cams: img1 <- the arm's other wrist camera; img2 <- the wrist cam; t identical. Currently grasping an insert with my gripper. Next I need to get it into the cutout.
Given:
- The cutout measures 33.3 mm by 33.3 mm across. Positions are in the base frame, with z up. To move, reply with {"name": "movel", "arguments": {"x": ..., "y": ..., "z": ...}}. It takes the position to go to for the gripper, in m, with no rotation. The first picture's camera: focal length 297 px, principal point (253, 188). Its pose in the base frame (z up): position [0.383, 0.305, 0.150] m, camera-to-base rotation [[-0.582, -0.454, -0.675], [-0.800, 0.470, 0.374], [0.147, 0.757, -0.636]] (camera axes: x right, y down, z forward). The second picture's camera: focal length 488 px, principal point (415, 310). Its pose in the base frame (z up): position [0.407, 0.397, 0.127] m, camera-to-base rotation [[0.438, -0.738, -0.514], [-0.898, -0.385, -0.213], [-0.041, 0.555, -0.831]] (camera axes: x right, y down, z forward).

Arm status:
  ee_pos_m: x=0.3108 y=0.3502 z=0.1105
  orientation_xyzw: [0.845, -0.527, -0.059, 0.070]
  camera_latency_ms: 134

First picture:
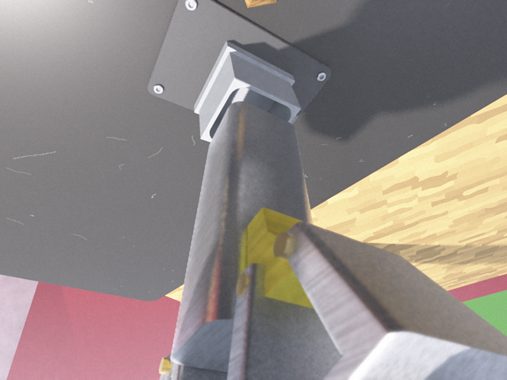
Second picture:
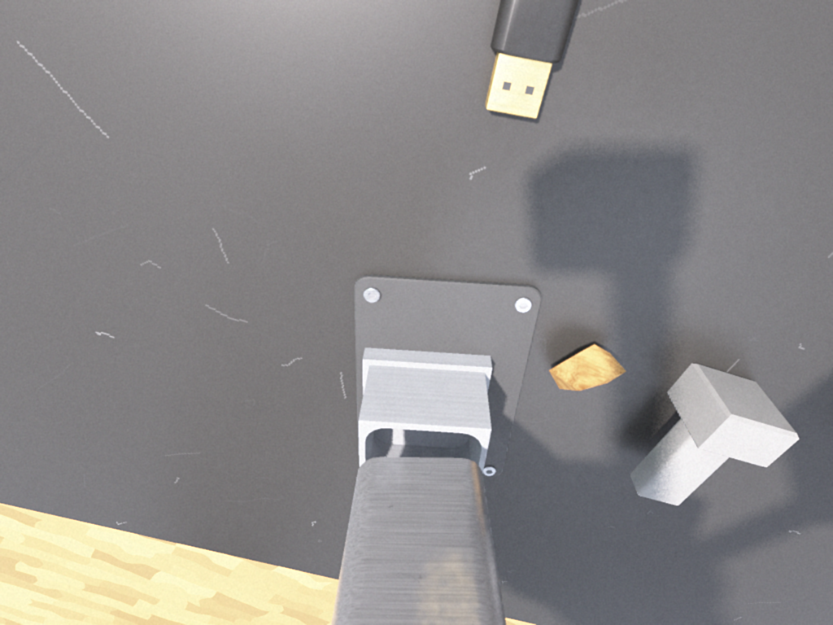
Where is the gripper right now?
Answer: x=0.3108 y=0.3502 z=0.1105
